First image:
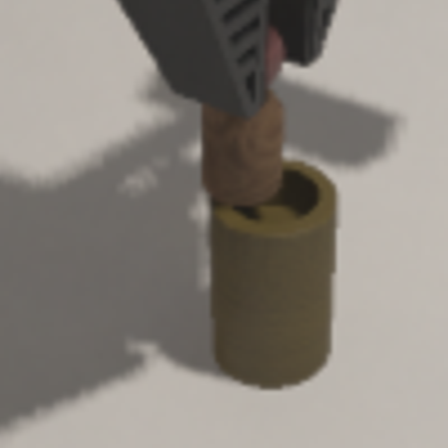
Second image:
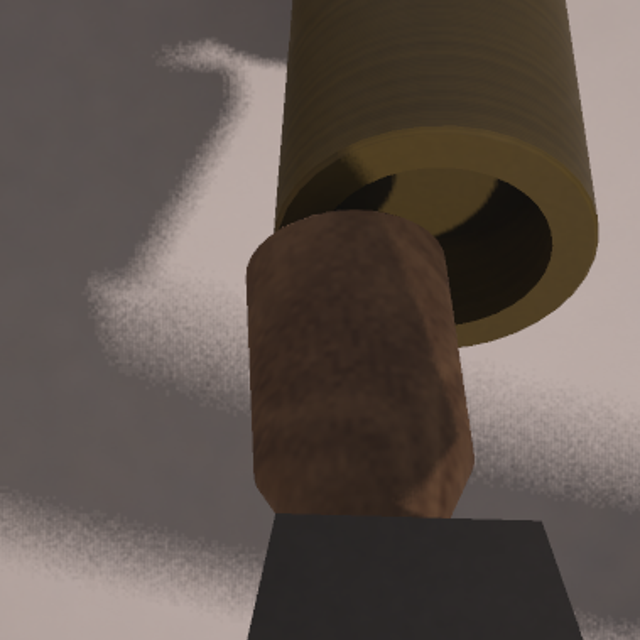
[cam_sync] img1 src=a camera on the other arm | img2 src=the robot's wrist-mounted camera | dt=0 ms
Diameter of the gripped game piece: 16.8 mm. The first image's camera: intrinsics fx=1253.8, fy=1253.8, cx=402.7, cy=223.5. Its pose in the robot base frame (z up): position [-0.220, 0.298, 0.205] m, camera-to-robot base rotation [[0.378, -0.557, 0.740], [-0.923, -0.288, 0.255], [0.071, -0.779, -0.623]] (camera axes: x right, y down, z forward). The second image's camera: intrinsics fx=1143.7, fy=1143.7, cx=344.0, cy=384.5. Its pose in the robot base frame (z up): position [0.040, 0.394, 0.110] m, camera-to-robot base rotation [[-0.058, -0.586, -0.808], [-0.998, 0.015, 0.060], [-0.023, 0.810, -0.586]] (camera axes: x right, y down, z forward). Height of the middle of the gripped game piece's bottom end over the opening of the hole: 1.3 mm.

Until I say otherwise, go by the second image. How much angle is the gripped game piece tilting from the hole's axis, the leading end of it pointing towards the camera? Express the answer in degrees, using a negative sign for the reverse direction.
+6
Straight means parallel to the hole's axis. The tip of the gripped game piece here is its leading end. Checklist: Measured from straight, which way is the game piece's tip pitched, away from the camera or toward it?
The tip is pitched 6° toward the camera.
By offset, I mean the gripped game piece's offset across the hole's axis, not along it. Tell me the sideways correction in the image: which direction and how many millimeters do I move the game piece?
Right, 7.5 mm
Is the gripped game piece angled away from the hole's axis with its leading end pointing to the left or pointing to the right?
Left
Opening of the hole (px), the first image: (273, 194)
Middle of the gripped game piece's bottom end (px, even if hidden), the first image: (240, 179)
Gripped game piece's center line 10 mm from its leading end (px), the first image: (241, 145)
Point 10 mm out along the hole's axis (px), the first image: (273, 155)
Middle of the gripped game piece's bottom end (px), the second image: (345, 269)
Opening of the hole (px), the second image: (434, 253)
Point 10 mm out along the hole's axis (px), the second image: (437, 347)
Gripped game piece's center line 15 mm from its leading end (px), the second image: (360, 426)
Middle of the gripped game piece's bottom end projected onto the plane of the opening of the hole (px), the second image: (345, 257)
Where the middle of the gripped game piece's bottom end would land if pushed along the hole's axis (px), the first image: (240, 184)
